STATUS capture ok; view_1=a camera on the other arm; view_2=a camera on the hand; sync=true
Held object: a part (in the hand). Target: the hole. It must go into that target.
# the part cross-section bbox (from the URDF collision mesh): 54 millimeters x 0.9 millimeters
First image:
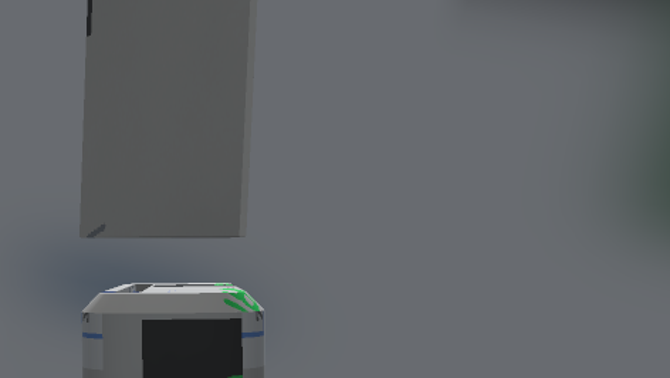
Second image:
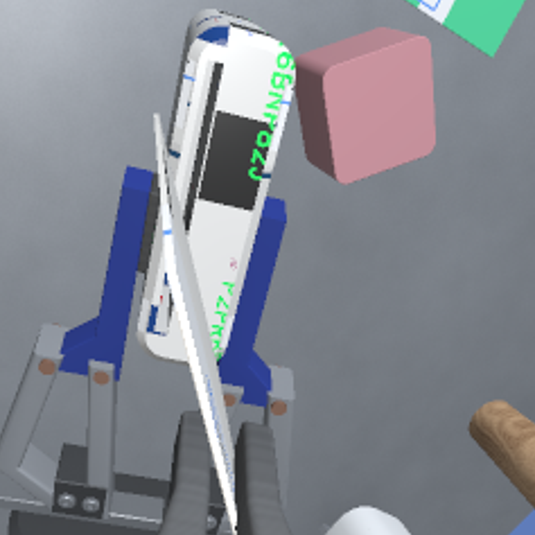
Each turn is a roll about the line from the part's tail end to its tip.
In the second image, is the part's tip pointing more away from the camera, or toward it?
Away
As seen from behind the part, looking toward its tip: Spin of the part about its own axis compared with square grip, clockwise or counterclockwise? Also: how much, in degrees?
Counterclockwise, 25 degrees
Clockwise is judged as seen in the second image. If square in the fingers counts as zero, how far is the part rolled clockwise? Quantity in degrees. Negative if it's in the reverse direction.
-25
